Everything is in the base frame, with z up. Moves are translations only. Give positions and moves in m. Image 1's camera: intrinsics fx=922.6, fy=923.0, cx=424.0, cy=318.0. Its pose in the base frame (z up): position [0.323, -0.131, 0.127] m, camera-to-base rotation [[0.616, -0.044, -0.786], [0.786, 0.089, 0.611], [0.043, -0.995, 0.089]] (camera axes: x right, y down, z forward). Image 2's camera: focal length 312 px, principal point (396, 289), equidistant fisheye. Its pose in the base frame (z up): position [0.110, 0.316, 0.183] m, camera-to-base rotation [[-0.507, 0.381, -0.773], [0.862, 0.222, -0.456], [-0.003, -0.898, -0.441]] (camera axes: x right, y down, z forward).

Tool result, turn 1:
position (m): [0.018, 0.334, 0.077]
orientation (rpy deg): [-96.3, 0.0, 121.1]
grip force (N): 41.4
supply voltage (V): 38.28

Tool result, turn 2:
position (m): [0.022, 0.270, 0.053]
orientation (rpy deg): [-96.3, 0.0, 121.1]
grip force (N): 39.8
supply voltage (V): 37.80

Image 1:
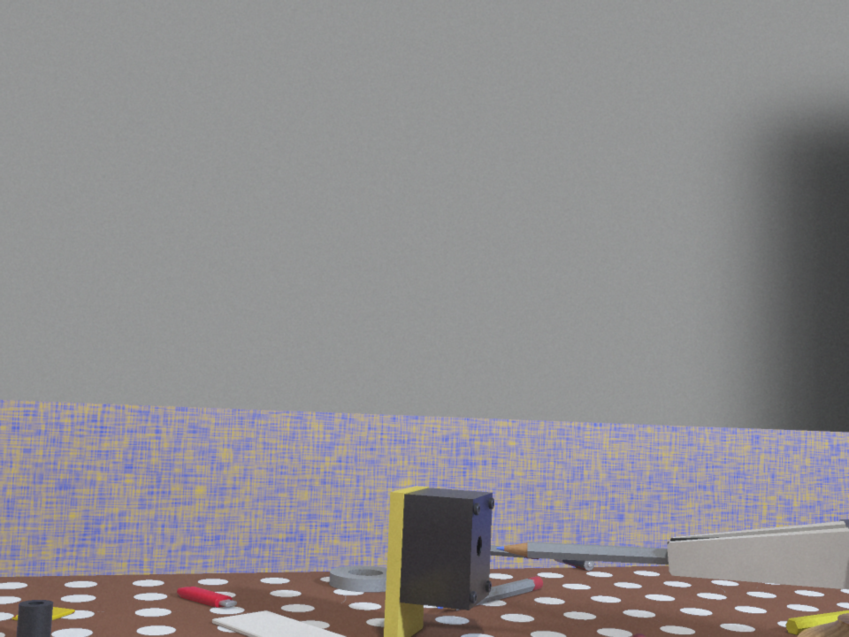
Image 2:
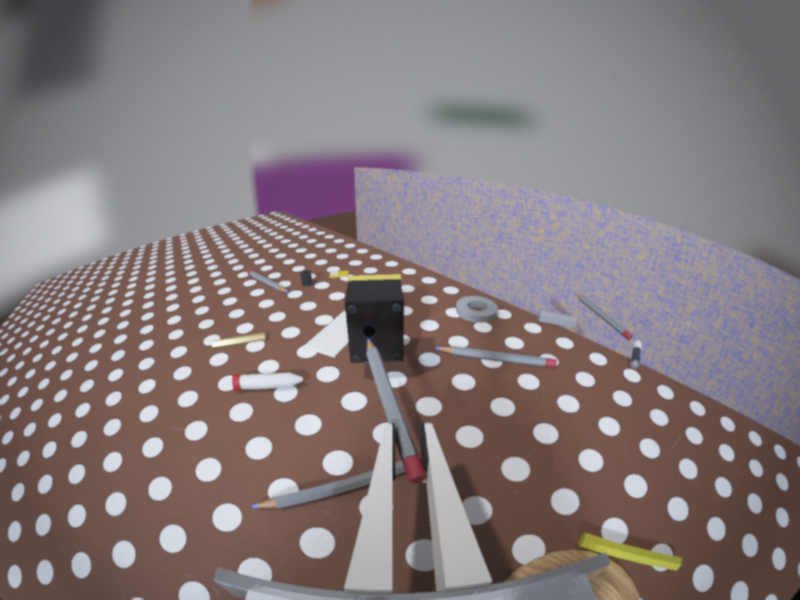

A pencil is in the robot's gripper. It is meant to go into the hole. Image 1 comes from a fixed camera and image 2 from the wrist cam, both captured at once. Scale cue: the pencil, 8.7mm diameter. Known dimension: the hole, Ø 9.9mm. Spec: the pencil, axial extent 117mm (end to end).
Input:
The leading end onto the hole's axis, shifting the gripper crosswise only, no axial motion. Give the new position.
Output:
[0.022, 0.271, 0.053]
